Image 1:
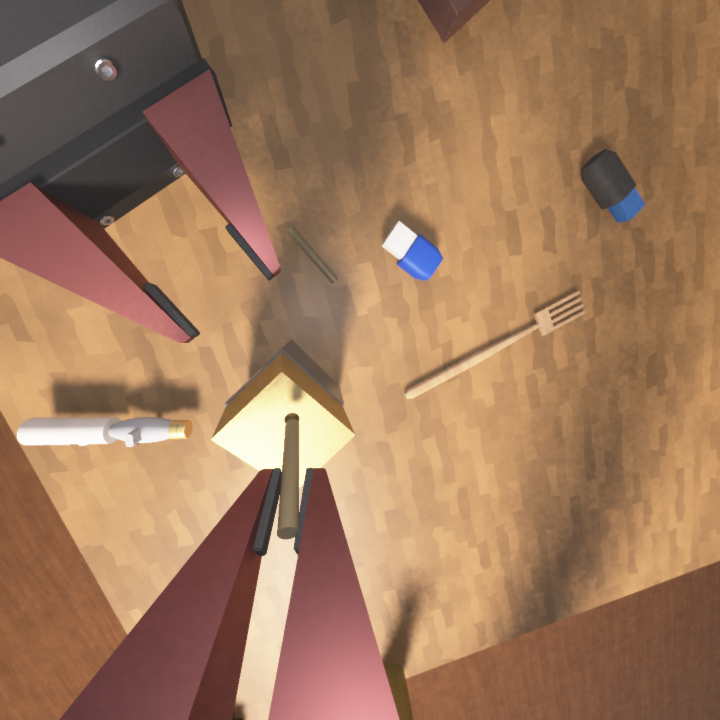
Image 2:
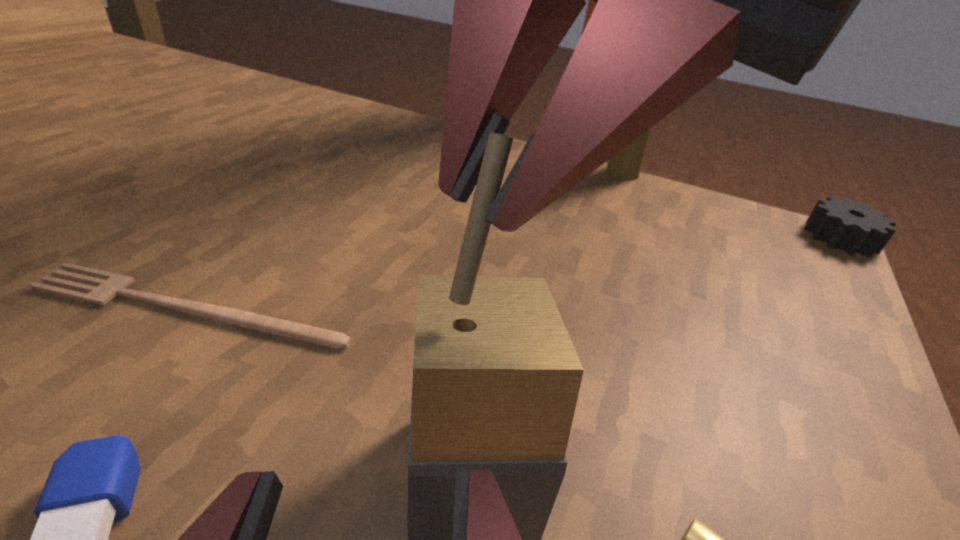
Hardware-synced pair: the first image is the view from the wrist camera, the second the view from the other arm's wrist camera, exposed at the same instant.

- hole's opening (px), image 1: x=292, y=419
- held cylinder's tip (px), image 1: x=292, y=424
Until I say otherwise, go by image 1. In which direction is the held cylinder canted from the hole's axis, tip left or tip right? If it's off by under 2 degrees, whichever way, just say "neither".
right
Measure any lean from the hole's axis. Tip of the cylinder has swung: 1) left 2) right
2
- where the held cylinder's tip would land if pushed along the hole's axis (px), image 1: x=292, y=413
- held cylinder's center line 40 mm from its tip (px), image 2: x=499, y=142
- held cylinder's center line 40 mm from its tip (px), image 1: x=288, y=527
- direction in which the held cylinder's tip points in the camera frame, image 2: [-0.24, 0.91, 0.34]
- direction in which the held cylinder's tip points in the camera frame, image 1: [-0.18, -0.48, 0.86]
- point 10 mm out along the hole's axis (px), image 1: x=292, y=432
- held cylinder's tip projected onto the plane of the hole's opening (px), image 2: x=457, y=329
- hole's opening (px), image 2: x=464, y=325
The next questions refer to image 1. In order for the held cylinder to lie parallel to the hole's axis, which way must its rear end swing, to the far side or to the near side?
near side
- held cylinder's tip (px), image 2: x=459, y=299
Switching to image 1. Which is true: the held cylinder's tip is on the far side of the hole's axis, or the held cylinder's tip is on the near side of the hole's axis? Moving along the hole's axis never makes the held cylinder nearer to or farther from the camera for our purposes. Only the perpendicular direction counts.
near side
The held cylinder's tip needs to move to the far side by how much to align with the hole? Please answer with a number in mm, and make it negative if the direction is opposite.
2.8
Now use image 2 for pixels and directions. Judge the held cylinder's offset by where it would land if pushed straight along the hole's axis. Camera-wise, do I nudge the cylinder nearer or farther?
farther
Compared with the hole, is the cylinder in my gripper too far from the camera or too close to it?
It's too close to the camera.
